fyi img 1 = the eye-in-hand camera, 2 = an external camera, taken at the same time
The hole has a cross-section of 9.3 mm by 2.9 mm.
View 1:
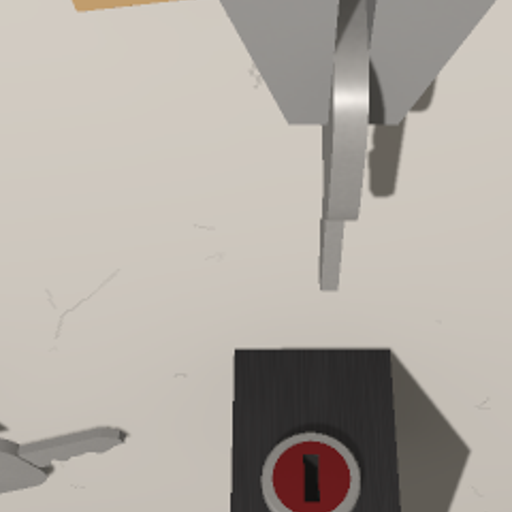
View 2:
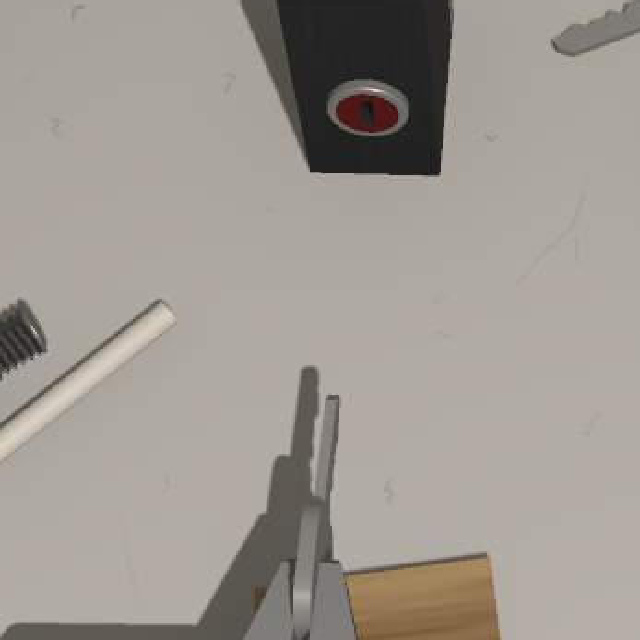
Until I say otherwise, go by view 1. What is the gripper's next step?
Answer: It's lined up and straight, so guide it straight in.
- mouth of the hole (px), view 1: [311, 477]
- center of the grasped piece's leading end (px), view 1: [327, 274]
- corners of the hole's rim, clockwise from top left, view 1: [303, 454], [318, 454], [319, 502], [304, 502]
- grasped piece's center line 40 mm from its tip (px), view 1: [342, 77]
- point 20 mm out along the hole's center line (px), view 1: [314, 434]
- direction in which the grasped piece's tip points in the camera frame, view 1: [-0.02, 0.58, 0.82]
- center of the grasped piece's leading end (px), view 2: [334, 397]
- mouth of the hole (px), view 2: [367, 113]
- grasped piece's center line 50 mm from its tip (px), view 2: [307, 632]
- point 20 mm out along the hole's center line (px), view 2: [359, 185]
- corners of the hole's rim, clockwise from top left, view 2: [359, 101], [372, 101], [375, 125], [362, 125]
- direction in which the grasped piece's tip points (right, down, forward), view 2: [0.01, -0.82, 0.57]
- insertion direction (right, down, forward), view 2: [0.01, -0.82, 0.57]
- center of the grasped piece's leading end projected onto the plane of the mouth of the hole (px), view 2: [366, 113]
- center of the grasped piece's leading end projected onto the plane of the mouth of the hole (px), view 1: [312, 478]
